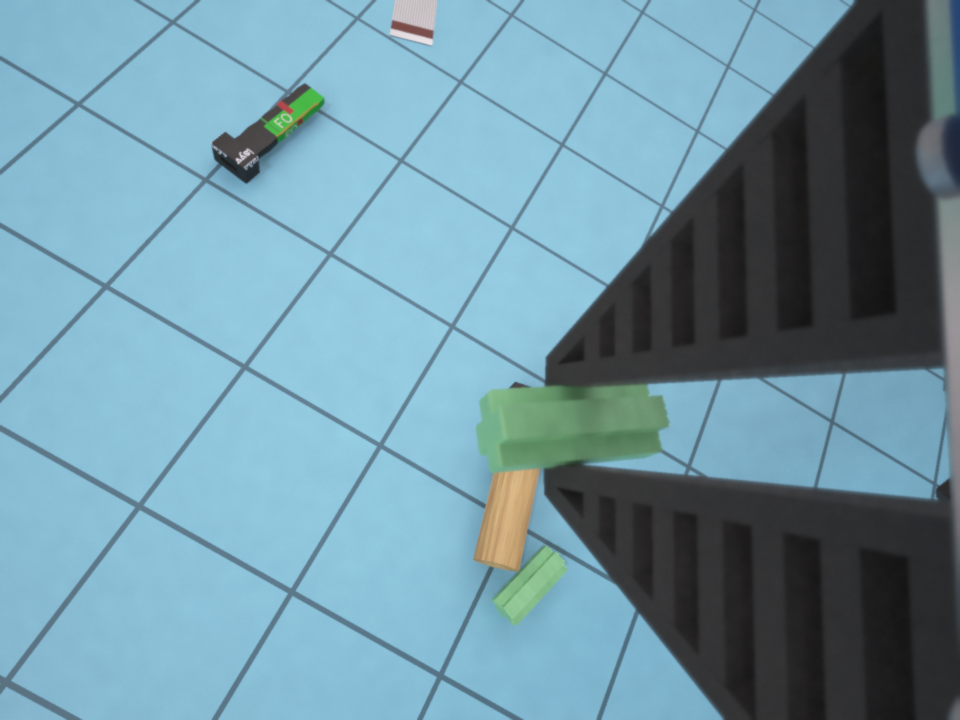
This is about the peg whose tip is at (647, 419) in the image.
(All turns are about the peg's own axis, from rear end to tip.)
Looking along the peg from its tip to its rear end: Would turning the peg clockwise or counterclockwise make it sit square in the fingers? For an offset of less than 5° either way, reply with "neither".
Counterclockwise
